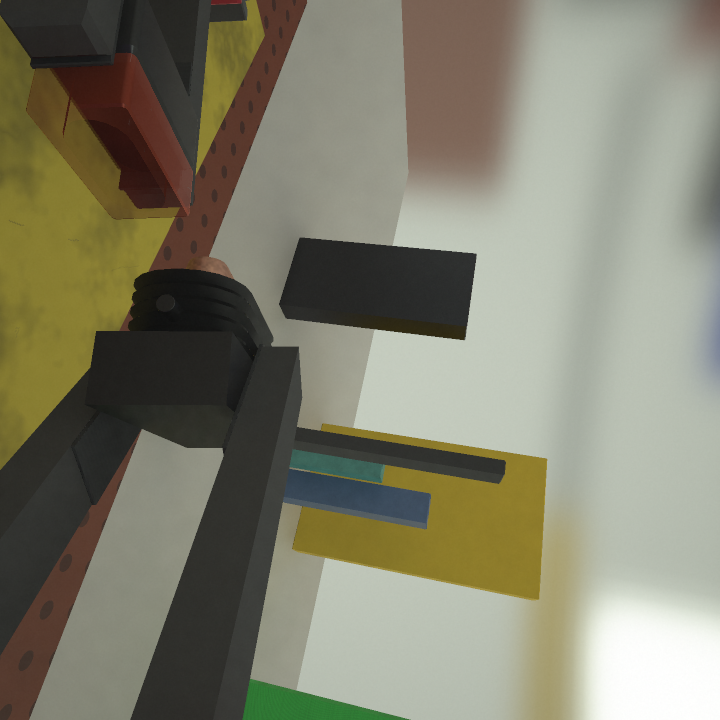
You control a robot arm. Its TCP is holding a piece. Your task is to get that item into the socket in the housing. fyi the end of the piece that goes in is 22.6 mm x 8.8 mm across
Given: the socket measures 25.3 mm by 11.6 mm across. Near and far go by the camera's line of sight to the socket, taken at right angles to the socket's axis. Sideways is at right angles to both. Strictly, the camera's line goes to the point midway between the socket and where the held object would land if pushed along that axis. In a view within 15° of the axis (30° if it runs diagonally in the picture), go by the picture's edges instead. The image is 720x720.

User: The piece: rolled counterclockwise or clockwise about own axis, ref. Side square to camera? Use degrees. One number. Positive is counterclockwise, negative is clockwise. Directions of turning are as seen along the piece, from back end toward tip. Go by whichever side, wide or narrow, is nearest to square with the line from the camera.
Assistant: +17
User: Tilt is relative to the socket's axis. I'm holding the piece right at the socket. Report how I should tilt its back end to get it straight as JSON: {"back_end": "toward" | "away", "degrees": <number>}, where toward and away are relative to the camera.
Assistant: {"back_end": "toward", "degrees": 3}
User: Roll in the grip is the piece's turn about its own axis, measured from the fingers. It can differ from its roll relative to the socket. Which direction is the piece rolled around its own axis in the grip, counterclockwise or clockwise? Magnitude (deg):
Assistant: 0°
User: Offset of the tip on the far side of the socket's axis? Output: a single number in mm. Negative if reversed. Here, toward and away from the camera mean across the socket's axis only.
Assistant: +24.6
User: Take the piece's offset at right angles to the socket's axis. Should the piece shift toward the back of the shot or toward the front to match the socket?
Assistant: Toward the front
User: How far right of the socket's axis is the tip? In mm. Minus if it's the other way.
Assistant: +21.1
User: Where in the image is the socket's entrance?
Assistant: (118, 171)
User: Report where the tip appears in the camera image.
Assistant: (216, 278)
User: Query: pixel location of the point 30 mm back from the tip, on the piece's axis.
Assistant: (204, 401)
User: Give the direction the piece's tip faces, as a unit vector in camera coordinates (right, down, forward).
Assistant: [0.01, -0.96, 0.28]
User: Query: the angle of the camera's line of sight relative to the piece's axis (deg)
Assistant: 65°
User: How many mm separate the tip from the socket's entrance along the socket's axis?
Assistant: 6.1 mm
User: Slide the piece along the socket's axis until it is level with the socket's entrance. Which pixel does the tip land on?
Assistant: (217, 255)
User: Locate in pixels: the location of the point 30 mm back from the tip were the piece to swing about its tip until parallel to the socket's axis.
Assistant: (207, 400)
